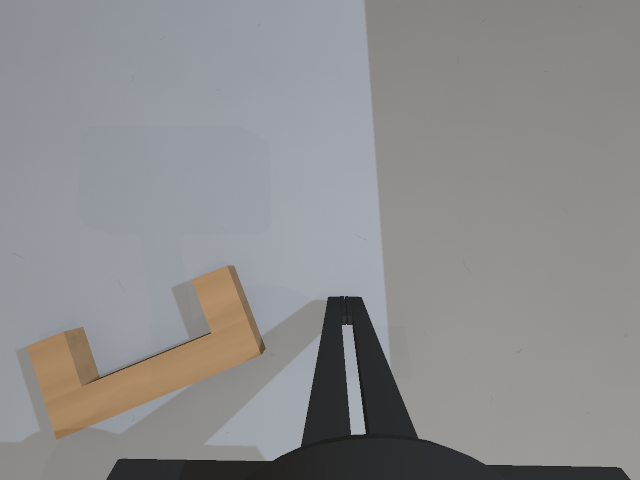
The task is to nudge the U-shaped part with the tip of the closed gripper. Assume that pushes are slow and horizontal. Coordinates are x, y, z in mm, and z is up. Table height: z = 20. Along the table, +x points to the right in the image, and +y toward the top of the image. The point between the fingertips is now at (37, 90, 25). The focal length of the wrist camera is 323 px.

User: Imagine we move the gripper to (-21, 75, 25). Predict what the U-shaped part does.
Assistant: It slides along with almost no turn.
